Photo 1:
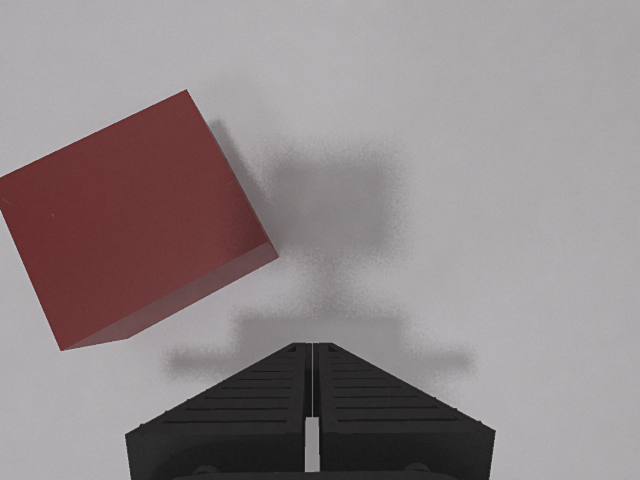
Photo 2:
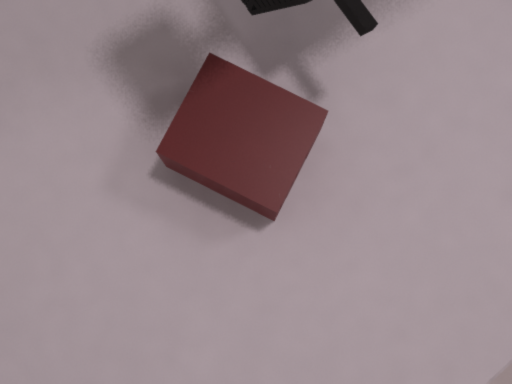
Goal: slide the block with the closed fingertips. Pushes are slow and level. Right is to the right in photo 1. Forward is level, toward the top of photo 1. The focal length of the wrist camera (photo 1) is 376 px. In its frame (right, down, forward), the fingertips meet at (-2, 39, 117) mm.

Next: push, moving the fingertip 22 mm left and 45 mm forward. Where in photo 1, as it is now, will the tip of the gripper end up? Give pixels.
(245, 222)

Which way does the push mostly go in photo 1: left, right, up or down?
up

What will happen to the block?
It slides, and turns counterclockwise by about 20° (seen from above).
